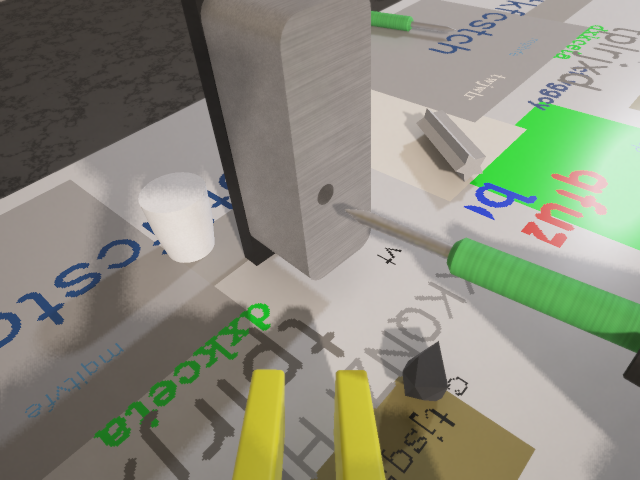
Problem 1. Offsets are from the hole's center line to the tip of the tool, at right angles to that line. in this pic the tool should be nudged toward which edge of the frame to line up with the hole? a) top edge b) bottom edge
a
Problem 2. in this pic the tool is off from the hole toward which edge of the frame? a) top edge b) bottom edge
b
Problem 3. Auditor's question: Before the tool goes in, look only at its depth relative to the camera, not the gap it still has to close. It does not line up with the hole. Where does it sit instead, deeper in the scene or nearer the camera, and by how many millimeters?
Nearer the camera, 1.1 mm
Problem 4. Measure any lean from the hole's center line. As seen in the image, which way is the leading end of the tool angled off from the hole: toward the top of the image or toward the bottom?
bottom
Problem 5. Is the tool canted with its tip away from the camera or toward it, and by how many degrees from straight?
Tip toward the camera, 6°
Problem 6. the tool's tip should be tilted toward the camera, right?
no
